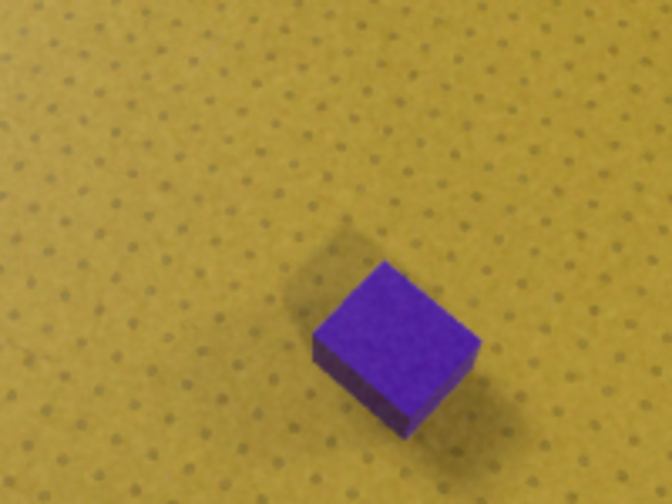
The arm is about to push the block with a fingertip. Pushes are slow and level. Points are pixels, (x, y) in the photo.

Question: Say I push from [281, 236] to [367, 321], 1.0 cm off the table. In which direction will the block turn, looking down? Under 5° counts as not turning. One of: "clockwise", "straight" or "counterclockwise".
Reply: straight
